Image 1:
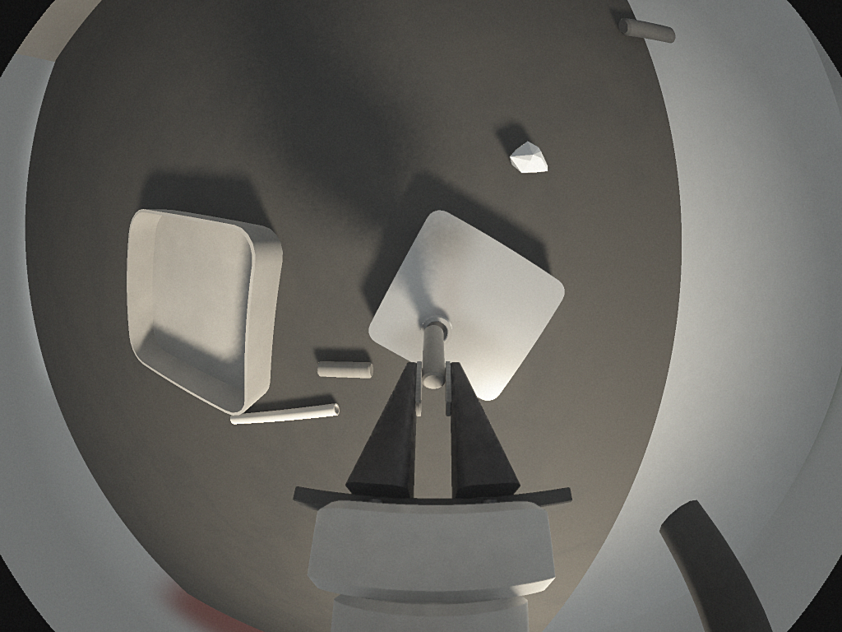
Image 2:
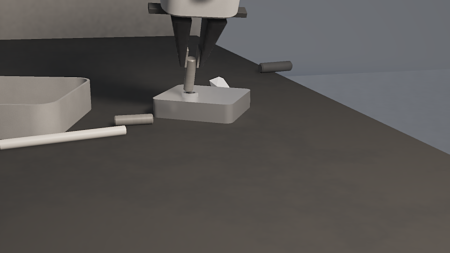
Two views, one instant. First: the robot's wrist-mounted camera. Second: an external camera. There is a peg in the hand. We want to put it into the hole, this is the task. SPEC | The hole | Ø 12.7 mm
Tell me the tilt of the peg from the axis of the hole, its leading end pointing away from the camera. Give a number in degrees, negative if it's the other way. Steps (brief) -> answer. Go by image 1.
Leading end at [433, 332]
30 mm back along its center line: [433, 368]
If it were straight, that would be at [430, 350]
The difference has a component of 18.3 px away from the camera
At about 1.96 px/mm, that's 18.3 / 1.96 = 9.3 mm
Its rear end leans asin(9.3 / 30) = 18° that way, so its leading end points towards the camera
Answer: -18
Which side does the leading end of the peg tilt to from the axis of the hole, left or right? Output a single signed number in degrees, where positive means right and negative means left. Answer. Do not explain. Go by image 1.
-6
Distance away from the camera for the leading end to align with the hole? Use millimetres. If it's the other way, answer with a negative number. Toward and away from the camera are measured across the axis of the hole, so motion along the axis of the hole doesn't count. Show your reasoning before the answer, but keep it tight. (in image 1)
Image 1: leading end at [433, 332], hole at [436, 332]
Image 2: leading end at [188, 89], hole at [189, 92]
Let g be the gap along the axis, d the offset away from image 1's camera, and s the offset to the right in image 1
s ≈ -1.7 mm
In image 1 it looks 0.0 mm out along the axis: 0.29 g + 0.96 d + 0.02 s = 0.0
In image 2 it looks 2.6 mm out along the axis: 0.98 g - 0.21 d = 2.6
Solving: g = 2.5 mm, d = -0.7 mm
Answer: 0.7
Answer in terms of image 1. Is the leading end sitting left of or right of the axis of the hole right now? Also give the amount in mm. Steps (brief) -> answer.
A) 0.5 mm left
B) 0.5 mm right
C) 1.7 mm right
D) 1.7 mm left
Leading end at [433, 332], hole at [436, 332]
Gap along the axis ≈ 2.5 mm
Pushed straight in, it lands at [433, 330]
Its miss has a component of 3.0 px left
Scale that way ≈ 1.77 px/mm
Offset = 3.0 / 1.77 = 1.7 mm
Answer: D
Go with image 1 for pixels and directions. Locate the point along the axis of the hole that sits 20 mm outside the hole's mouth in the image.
[434, 344]
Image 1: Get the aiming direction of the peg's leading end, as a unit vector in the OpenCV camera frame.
[0.03, -0.54, 0.84]
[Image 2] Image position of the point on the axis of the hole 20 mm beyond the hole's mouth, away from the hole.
[189, 74]
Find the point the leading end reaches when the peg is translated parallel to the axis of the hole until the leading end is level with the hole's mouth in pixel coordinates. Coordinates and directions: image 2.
[188, 92]
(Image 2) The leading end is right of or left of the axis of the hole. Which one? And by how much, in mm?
left, 1.7 mm
